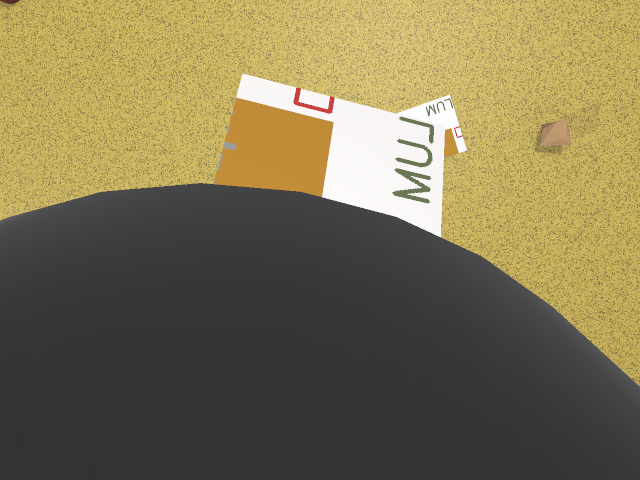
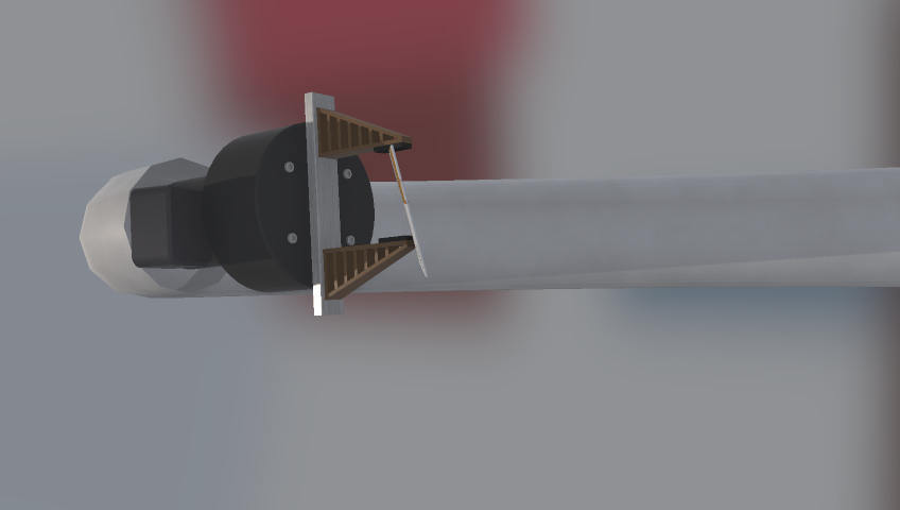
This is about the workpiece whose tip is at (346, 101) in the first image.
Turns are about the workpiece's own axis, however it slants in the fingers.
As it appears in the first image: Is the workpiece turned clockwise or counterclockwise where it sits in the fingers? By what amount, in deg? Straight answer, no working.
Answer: 12° clockwise
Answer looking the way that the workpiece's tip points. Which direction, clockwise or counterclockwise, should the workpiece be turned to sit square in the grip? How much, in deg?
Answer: 12° counterclockwise
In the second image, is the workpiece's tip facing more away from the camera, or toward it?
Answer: Toward
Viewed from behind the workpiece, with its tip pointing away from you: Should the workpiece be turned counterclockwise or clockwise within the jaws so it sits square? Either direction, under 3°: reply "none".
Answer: Counterclockwise
